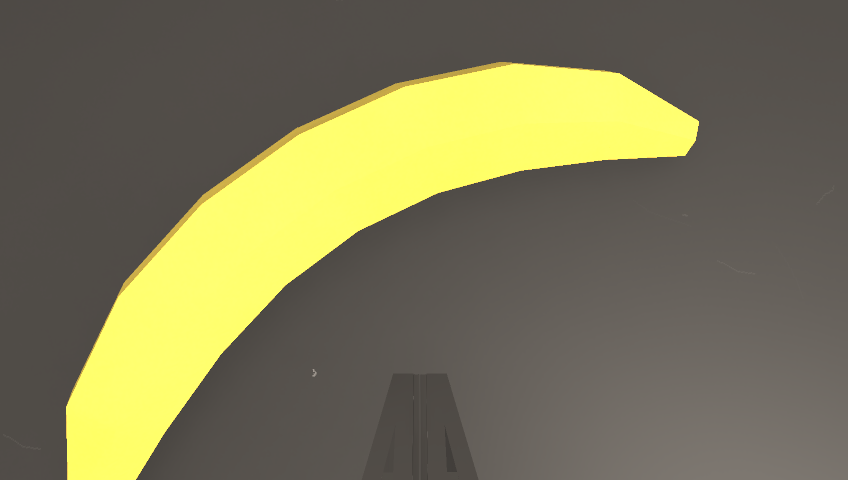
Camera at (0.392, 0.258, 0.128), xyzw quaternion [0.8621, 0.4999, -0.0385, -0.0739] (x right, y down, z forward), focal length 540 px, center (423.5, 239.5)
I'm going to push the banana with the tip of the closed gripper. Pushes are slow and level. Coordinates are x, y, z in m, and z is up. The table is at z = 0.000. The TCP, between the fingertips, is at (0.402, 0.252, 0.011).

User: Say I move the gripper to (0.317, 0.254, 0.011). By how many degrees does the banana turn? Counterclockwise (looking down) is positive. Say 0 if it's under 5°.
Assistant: -34
